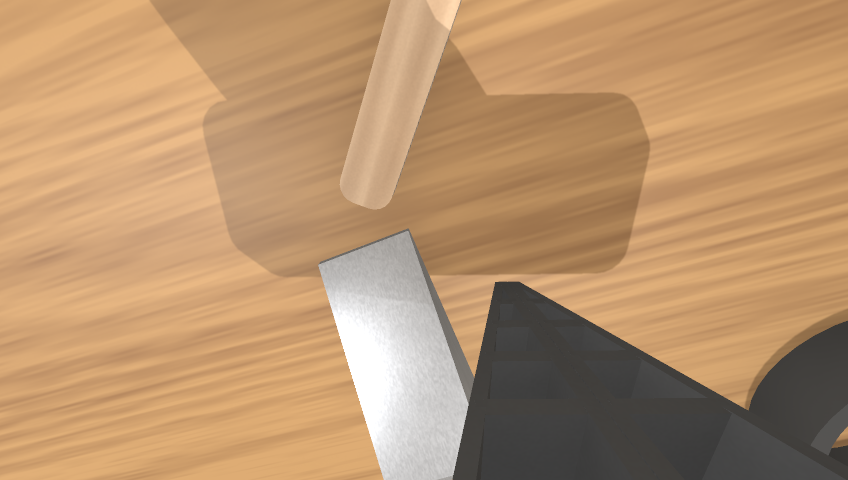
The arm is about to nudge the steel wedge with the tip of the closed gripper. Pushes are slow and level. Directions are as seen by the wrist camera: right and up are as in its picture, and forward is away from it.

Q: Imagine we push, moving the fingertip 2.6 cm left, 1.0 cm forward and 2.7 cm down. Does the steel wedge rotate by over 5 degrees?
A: No.
